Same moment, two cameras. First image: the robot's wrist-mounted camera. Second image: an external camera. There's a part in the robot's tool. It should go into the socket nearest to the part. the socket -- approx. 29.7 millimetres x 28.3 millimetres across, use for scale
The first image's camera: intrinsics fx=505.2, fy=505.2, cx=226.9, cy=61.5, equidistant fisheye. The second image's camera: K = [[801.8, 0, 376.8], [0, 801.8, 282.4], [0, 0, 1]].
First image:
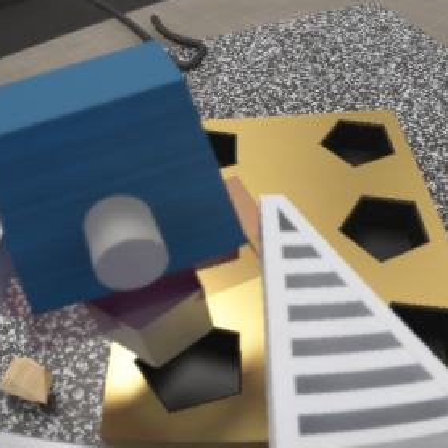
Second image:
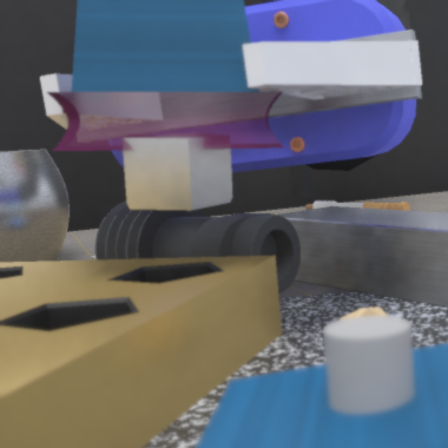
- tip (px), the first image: [158, 319]
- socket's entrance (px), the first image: [191, 362]
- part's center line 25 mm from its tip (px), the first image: [133, 258]
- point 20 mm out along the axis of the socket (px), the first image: [182, 327]
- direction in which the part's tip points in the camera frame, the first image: [0.13, 0.87, 0.47]
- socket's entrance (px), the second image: [168, 272]
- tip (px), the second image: [177, 203]
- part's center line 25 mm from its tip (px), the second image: [171, 109]
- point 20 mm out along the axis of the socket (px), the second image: [160, 201]
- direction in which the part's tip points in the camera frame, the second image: [0.00, 0.97, 0.23]
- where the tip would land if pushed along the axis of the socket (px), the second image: [185, 273]
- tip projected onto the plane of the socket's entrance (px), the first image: [169, 354]
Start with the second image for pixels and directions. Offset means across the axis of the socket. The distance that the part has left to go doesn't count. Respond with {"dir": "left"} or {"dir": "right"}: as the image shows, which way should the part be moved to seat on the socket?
{"dir": "left"}
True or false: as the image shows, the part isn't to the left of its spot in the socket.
True
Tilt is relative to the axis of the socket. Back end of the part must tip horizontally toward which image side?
Left
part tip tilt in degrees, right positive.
-2.8
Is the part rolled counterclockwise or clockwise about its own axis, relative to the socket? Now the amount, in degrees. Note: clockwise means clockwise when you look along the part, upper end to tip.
counterclockwise, 22.3°
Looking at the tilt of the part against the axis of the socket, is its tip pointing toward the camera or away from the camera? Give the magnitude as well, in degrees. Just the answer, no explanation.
away, 2.8°
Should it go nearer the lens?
No
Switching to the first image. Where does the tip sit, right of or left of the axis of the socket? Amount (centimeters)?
left, 0.51 cm
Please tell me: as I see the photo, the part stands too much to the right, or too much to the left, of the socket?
Too much to the left
